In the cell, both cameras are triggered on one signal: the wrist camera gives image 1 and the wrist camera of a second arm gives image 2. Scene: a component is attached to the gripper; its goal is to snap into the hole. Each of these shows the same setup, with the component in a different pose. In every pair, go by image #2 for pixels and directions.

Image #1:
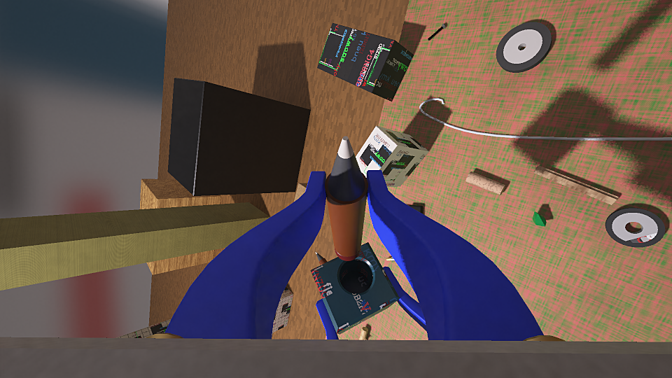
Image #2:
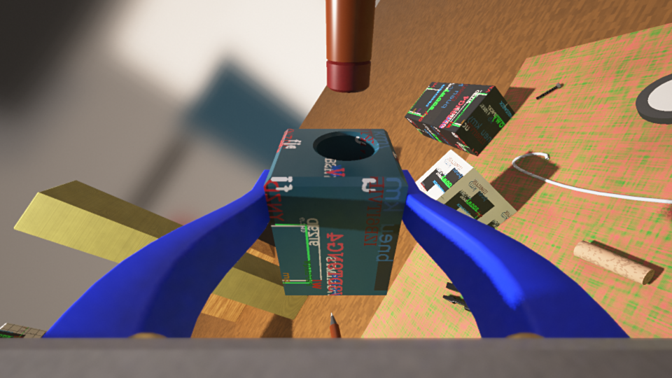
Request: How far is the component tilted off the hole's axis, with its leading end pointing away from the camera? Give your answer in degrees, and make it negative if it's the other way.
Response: -1

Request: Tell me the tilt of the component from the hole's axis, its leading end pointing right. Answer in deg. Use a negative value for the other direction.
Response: 0

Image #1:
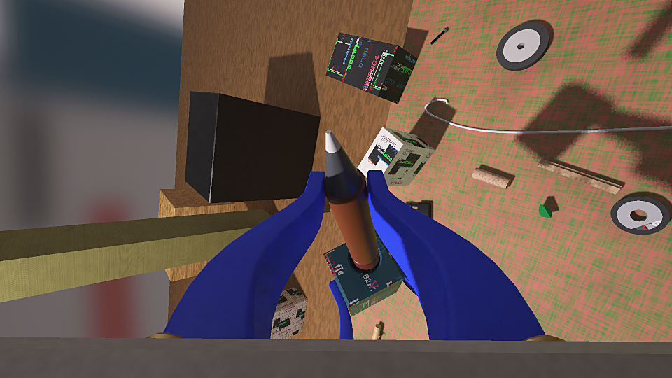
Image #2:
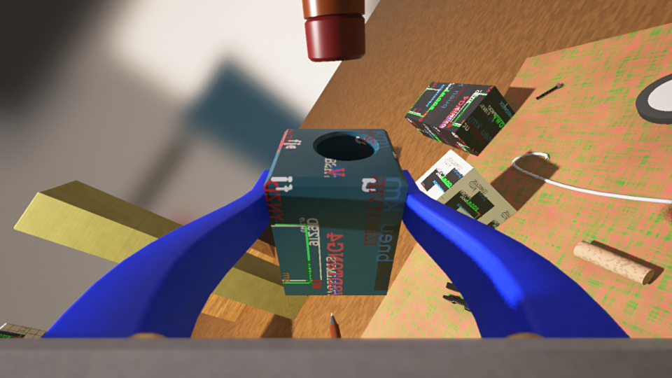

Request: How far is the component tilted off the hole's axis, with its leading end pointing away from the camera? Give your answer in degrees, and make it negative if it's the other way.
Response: -6

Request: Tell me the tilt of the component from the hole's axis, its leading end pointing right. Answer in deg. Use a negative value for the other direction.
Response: 4

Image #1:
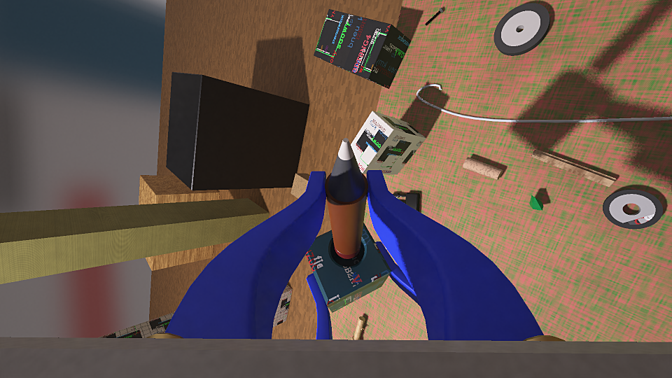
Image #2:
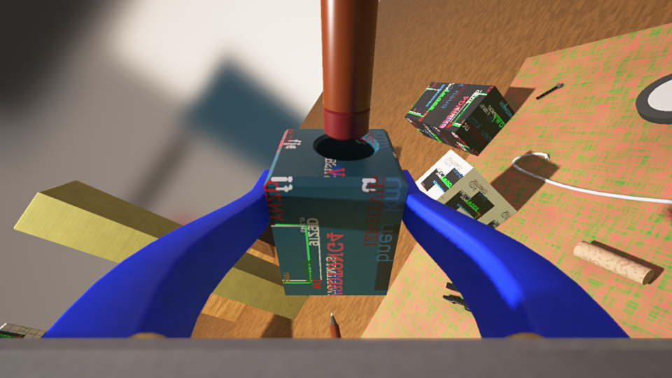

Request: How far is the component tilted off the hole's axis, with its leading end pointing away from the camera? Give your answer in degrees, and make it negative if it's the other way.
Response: 0

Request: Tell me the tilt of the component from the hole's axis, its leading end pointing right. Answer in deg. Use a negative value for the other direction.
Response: 0

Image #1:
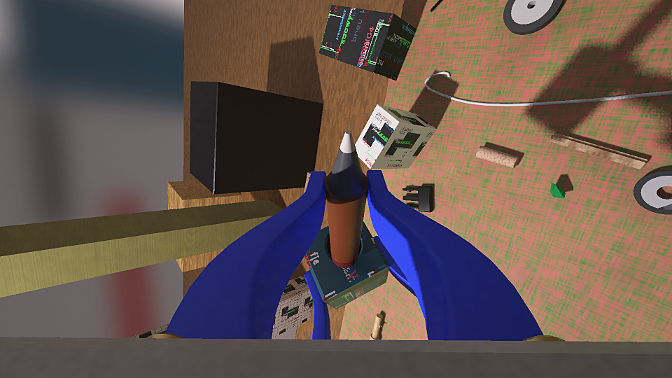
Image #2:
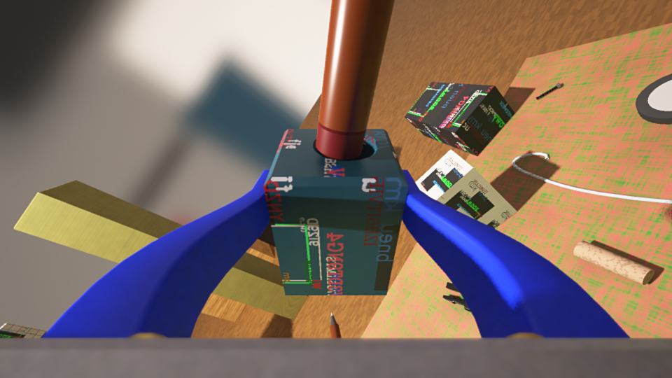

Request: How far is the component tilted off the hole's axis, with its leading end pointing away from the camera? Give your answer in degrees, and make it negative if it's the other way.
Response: -2

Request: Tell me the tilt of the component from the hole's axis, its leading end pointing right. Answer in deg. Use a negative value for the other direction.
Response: -8

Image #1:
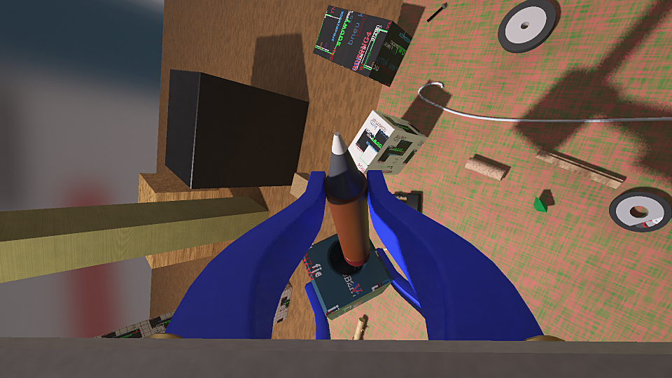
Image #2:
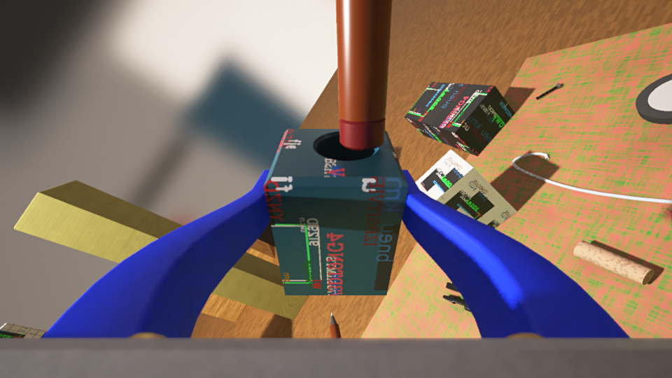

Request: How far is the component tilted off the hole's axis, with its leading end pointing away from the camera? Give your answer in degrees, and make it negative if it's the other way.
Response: -6

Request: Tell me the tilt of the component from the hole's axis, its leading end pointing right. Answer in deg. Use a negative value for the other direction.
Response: 3
